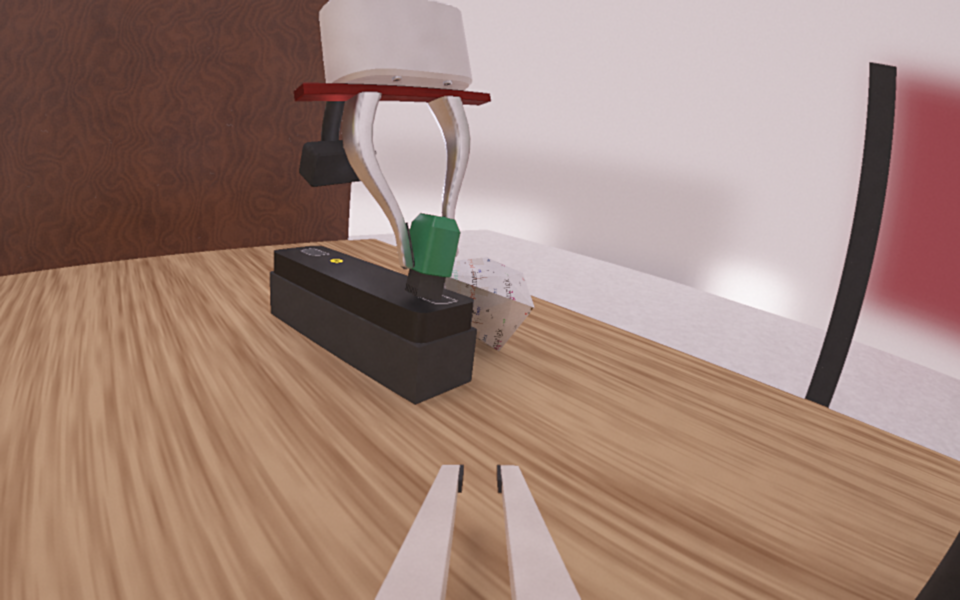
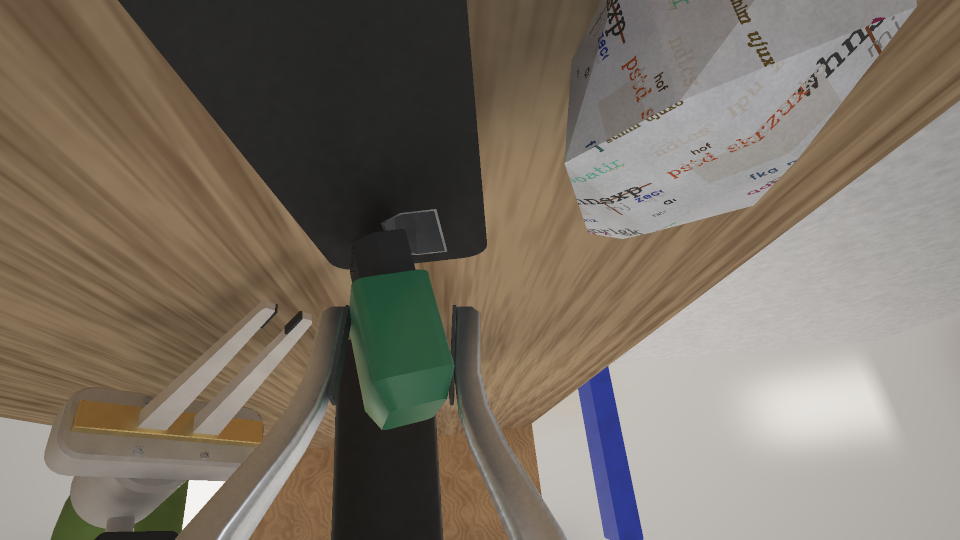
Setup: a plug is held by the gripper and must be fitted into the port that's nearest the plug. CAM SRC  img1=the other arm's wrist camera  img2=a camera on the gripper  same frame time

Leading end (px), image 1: (421,294)
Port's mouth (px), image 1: (433,297)
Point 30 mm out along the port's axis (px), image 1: (437,244)
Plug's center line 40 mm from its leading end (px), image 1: (436,221)
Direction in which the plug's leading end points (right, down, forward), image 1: [-0.21, 0.97, 0.14]
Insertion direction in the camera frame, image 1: [-0.10, 0.95, 0.29]
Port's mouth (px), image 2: (414,235)
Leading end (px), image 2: (375,253)
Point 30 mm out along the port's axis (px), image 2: (421,345)
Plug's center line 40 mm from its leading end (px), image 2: (409,402)
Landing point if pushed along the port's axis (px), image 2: (375,241)
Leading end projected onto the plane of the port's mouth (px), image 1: (420,301)
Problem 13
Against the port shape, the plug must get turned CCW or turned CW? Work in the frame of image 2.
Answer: CCW
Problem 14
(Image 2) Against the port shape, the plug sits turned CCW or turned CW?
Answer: CW
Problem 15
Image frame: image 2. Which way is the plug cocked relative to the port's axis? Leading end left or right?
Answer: Left
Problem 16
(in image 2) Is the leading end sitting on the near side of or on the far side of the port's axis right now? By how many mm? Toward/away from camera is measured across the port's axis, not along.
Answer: Far side, 3.2 mm
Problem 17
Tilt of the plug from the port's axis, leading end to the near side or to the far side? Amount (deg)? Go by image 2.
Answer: Far side, 3 degrees
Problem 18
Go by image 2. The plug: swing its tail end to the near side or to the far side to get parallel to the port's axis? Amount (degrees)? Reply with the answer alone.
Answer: Far side, 3 degrees
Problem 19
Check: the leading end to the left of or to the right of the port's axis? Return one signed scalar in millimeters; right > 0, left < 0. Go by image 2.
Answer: -10.5
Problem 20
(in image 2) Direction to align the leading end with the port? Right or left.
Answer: Right
